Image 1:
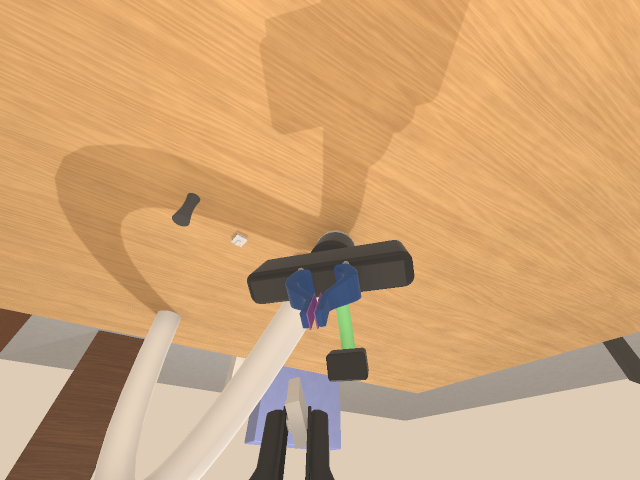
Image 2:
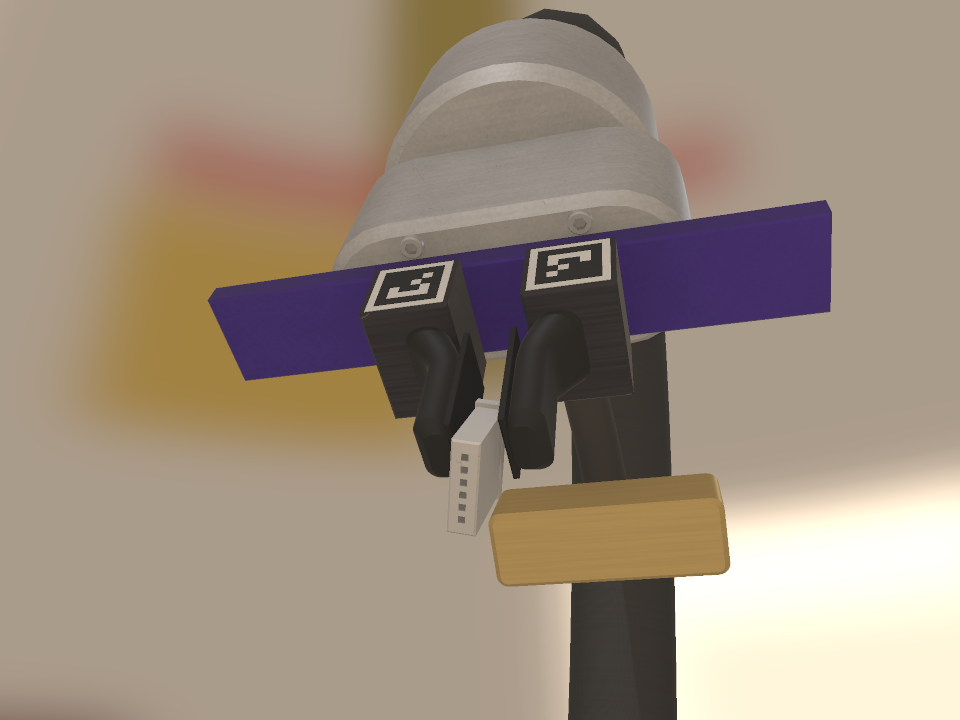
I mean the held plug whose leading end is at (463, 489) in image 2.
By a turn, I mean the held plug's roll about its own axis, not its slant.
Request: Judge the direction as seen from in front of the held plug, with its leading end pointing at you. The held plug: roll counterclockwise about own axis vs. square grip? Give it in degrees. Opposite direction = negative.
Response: -13
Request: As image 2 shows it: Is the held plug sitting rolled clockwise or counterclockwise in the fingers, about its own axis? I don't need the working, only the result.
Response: Clockwise
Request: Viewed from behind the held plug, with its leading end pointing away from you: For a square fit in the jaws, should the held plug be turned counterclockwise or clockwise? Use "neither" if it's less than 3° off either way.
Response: Clockwise
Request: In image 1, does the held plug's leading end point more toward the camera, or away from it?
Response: Away
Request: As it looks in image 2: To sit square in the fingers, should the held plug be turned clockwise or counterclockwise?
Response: Counterclockwise
